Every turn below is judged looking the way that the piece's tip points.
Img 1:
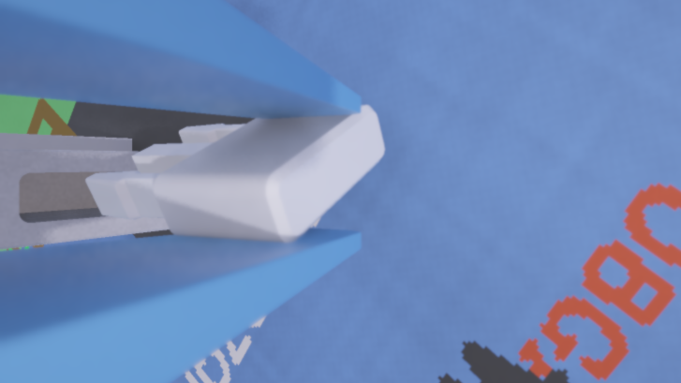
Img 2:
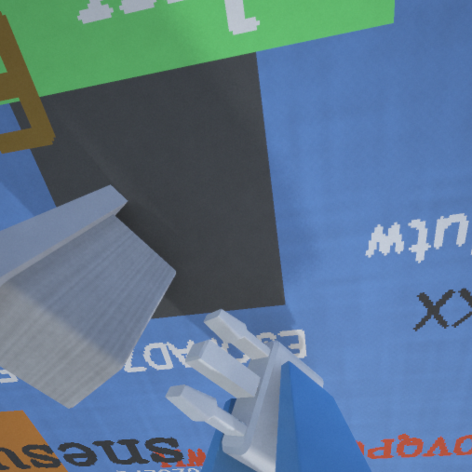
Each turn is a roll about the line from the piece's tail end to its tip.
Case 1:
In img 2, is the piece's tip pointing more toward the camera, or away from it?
Toward
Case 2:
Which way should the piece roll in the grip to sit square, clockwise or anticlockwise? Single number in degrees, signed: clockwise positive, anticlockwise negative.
26.2
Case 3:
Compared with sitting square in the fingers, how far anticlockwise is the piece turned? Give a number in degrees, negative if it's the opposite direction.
26.2
